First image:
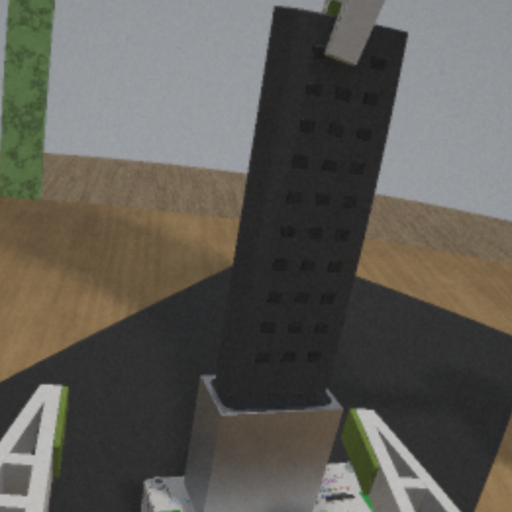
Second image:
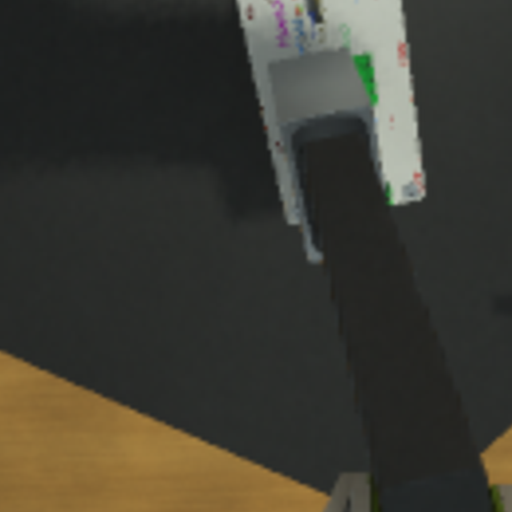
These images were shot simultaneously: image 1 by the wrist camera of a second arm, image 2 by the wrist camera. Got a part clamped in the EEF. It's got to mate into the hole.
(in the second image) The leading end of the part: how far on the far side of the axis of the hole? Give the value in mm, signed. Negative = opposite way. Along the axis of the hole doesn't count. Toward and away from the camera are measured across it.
1
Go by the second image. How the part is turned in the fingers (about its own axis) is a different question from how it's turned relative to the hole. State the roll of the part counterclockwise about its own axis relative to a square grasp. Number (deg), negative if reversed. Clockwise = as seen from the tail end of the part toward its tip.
15
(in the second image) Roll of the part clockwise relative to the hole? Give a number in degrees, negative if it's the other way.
0
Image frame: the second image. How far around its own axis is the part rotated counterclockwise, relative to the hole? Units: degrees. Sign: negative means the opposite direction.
0
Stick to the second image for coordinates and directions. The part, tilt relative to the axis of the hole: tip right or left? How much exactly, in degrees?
0°
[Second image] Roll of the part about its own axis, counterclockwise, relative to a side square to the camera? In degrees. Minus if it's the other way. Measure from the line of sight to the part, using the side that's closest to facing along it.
-5
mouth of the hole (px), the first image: (271, 391)
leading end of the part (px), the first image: (270, 383)
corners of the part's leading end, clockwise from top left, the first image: (214, 373), (308, 370), (326, 393), (228, 397)
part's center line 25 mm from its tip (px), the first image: (282, 325)
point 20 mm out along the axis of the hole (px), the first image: (281, 346)
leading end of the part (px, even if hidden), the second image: (341, 196)
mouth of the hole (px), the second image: (339, 187)
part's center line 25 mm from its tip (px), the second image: (353, 238)
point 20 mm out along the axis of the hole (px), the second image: (348, 219)
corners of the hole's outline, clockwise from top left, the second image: (287, 129), (365, 113), (385, 241), (315, 256)
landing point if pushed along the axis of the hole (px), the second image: (339, 191)
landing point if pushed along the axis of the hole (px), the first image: (268, 391)
